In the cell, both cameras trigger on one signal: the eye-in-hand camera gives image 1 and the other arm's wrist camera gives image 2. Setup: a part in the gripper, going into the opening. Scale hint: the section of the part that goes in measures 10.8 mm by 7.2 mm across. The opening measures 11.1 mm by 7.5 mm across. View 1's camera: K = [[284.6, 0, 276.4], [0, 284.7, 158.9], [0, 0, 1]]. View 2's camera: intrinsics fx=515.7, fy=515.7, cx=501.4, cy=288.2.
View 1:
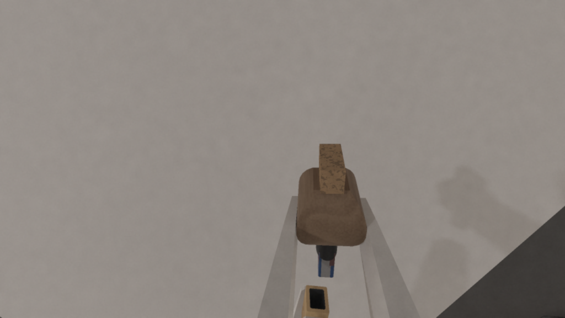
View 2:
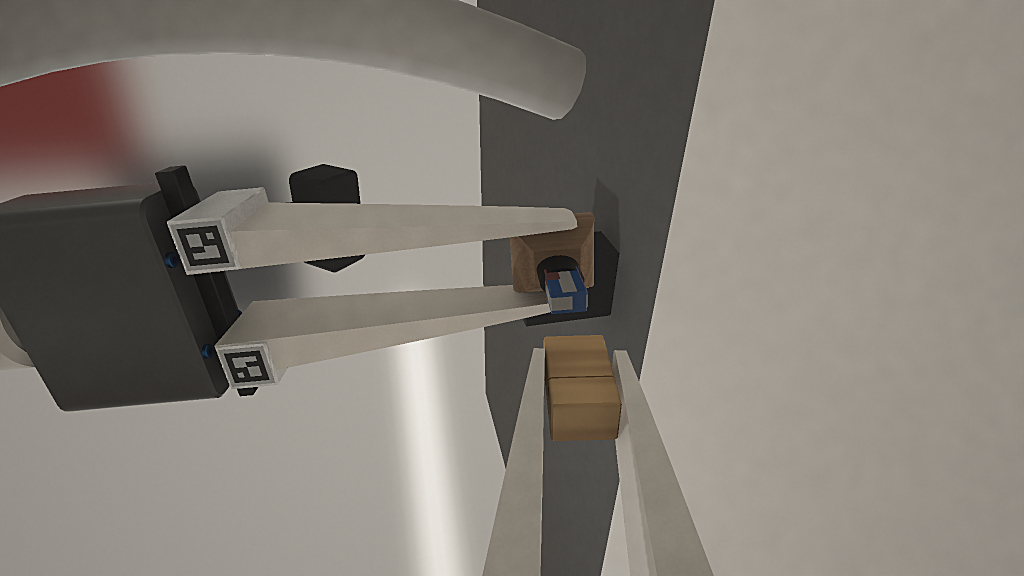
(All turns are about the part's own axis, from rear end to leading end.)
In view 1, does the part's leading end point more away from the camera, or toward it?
away
